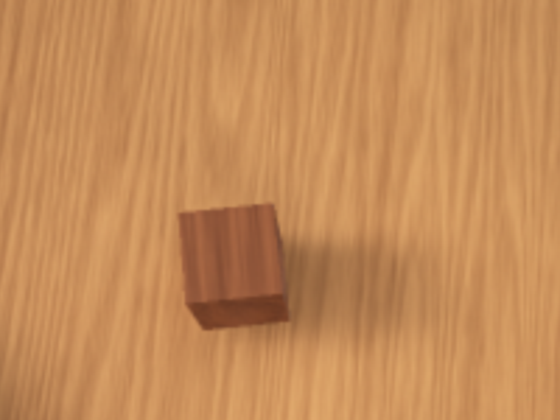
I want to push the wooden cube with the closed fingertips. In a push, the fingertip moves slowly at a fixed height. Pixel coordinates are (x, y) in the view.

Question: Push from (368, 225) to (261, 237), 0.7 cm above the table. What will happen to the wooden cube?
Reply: It slides, and turns counterclockwise by about 35° (seen from above).
